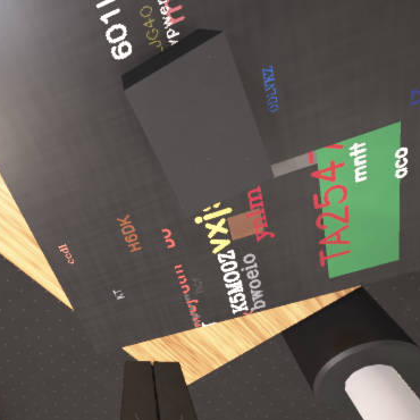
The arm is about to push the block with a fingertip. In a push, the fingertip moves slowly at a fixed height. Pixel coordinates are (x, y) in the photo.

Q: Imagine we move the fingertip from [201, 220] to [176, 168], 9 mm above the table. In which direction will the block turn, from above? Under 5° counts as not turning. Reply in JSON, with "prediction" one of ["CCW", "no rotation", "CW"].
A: {"prediction": "CW"}
